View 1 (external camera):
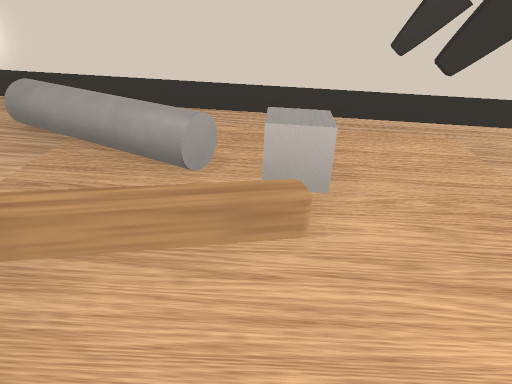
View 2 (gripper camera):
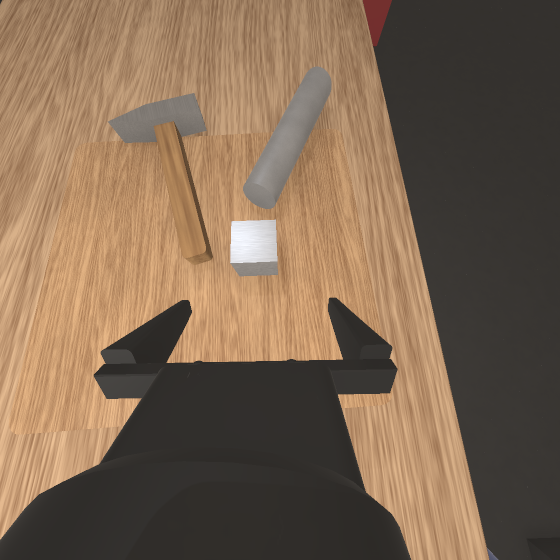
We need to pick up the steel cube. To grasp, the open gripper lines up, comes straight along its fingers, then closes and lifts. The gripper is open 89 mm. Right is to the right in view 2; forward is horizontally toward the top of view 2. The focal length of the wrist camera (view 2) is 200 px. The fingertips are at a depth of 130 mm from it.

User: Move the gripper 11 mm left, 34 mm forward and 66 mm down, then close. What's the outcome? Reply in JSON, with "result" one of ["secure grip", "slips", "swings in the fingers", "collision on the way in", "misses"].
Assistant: {"result": "misses"}

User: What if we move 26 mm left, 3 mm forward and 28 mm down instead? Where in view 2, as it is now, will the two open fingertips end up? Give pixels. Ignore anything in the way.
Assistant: [173, 306] and [287, 304]

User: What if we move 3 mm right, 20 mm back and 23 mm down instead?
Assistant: [205, 337] and [327, 335]

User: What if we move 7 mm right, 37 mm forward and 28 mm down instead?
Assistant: [219, 266] and [326, 264]

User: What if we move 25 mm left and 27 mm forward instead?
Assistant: [158, 266] and [288, 264]

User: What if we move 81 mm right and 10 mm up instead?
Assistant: [319, 304] and [466, 301]

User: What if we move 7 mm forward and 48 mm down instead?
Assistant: [215, 305] and [315, 304]

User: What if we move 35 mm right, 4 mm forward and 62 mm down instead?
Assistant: [256, 311] and [349, 309]

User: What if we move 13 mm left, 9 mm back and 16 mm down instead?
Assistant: [181, 322] and [305, 320]
